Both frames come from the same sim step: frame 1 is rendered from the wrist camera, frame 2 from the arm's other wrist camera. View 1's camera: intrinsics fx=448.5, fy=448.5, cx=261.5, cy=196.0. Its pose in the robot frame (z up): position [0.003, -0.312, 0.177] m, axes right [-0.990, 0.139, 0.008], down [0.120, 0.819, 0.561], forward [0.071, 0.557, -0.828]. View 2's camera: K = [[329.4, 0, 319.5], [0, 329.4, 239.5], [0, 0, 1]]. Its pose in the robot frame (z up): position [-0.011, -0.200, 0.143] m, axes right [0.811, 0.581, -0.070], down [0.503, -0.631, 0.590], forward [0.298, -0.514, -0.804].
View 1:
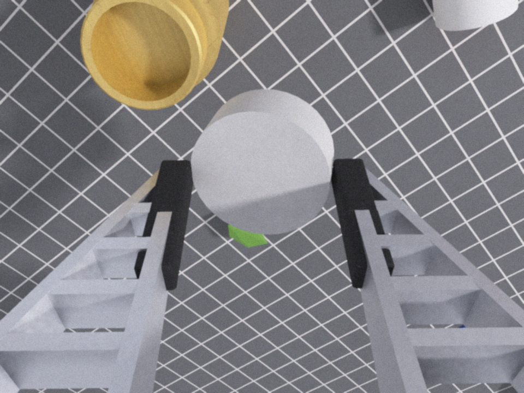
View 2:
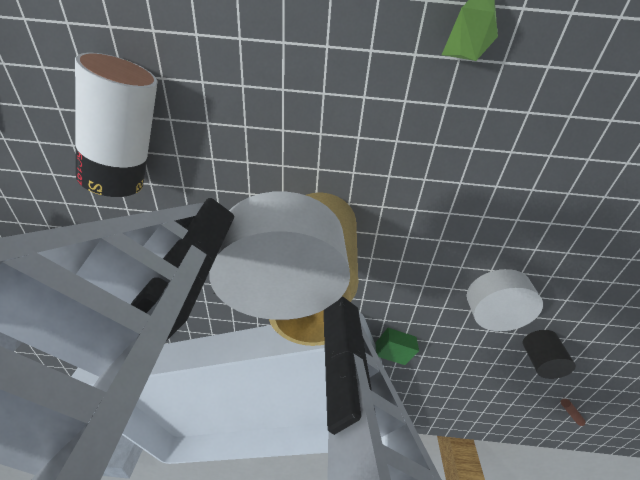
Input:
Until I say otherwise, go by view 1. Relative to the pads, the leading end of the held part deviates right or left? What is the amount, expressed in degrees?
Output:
Right, 12°
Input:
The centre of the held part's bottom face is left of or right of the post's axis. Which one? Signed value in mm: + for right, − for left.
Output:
37
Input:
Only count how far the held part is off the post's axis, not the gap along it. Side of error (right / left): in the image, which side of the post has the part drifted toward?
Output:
Right
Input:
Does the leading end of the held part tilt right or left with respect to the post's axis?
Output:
Right
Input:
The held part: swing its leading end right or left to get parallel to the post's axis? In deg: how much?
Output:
Left, 11°
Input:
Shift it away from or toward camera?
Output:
Toward
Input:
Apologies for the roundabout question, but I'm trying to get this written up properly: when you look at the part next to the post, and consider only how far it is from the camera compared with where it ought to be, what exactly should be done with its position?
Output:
Move it closer to the camera
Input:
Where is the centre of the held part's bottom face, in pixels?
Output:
(269, 150)
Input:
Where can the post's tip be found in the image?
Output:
(141, 54)
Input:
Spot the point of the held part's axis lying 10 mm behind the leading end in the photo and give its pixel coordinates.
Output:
(262, 168)
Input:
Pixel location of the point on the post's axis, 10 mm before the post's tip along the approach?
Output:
(132, 67)
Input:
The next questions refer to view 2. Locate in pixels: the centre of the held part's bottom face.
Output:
(282, 240)
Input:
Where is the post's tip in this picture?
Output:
(308, 321)
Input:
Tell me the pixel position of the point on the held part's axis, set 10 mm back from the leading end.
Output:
(281, 267)
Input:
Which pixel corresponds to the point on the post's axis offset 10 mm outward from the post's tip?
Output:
(305, 344)
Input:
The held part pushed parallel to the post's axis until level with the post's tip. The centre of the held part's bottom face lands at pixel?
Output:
(284, 230)
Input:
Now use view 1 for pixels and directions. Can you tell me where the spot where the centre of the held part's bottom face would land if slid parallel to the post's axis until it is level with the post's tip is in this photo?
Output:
(269, 142)
